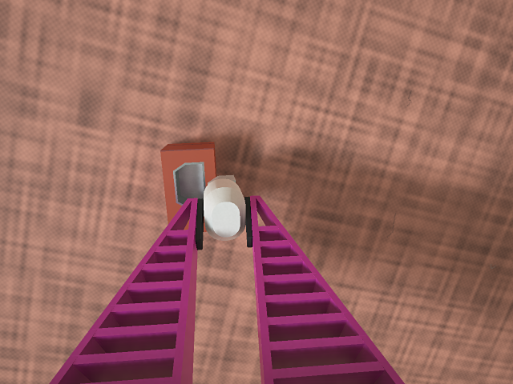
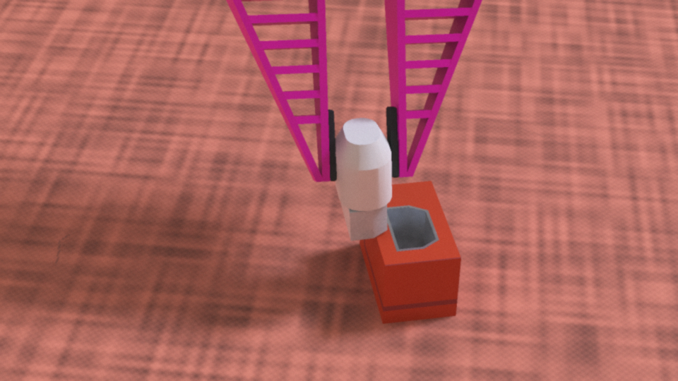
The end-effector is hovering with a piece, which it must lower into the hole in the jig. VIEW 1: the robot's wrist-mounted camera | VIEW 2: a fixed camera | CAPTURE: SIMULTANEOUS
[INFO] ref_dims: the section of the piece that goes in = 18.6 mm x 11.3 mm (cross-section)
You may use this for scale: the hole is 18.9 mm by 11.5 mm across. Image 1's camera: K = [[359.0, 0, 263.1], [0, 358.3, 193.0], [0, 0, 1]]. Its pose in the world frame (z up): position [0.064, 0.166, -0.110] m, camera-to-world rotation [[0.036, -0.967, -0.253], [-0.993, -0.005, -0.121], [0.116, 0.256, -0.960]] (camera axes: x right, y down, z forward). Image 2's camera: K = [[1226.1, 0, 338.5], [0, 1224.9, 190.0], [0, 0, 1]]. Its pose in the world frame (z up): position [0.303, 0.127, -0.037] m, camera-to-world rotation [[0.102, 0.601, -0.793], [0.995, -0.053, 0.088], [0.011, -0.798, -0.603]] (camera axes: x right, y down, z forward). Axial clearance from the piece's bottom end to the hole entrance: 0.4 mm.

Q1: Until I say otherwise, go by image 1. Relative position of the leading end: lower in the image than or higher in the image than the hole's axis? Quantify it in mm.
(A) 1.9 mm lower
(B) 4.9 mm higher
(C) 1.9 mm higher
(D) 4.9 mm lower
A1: D
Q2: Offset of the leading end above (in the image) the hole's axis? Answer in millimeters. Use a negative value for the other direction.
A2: -4.9
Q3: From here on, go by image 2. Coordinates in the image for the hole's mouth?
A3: [411, 227]
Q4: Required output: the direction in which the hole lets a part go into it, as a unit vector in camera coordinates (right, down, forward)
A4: [-0.01, 0.80, 0.60]
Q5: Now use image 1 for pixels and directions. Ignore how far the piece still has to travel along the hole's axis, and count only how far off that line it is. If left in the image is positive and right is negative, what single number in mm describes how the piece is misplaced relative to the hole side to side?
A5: -13.3 mm
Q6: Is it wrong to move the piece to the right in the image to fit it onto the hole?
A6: Yes
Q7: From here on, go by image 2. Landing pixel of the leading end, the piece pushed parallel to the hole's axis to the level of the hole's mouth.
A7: [364, 220]
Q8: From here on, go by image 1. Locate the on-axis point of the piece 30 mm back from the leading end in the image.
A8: [225, 218]
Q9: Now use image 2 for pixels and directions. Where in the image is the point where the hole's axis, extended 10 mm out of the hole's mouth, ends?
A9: [413, 200]
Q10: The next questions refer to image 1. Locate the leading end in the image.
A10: [221, 196]
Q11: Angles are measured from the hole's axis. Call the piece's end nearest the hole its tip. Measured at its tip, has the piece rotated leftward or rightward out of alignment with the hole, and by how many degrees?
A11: Leftward, 3°
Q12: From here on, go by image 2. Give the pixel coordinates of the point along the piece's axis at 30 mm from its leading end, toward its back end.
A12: [361, 136]
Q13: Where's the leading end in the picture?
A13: [364, 219]
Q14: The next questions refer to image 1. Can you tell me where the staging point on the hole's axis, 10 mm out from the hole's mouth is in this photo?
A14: [188, 192]
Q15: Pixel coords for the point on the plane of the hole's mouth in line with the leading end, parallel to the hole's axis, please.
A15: [221, 196]
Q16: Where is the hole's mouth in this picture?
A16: [190, 186]
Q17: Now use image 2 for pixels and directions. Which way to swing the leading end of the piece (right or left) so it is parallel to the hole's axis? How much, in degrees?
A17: Left, 3°
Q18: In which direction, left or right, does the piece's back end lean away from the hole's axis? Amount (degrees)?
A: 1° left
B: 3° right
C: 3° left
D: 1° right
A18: C
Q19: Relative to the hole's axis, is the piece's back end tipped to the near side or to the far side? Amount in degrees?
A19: Near side, 1°
